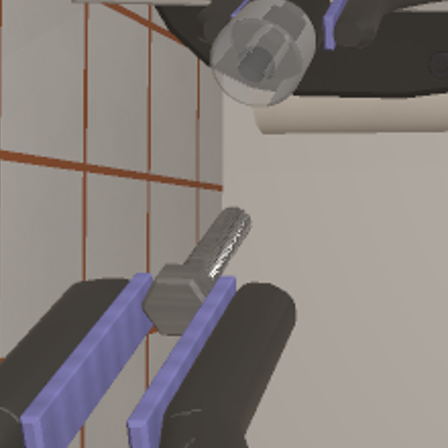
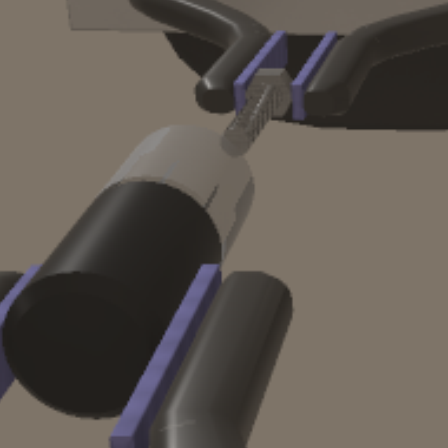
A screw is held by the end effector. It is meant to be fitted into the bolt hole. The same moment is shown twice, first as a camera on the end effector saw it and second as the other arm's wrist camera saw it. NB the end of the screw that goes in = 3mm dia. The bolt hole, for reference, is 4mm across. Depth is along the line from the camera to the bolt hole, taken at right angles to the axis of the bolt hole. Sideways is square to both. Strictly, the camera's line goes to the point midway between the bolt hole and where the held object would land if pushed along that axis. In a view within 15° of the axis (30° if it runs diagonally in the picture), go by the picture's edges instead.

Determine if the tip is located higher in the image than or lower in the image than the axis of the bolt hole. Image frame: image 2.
Lower
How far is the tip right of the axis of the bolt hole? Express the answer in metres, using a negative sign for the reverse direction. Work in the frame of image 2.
-0.0028
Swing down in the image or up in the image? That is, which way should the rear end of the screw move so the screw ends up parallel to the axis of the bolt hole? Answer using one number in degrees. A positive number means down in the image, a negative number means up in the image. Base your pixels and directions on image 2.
1
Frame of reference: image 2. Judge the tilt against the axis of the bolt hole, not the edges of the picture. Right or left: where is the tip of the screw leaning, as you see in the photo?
left
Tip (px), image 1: (235, 221)
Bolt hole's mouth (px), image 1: (255, 64)
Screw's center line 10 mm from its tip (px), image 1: (202, 269)
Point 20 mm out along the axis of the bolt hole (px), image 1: (214, 122)
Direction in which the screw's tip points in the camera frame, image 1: [0.03, -0.36, 0.93]
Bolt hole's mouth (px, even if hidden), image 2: (191, 182)
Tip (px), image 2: (234, 143)
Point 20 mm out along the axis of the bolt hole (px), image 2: (243, 101)
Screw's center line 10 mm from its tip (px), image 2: (259, 109)
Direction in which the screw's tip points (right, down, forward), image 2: [-0.06, 0.38, -0.92]
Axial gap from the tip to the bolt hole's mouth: 0.0272 m
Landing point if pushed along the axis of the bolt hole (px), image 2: (163, 261)
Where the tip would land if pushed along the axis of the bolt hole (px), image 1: (285, 124)
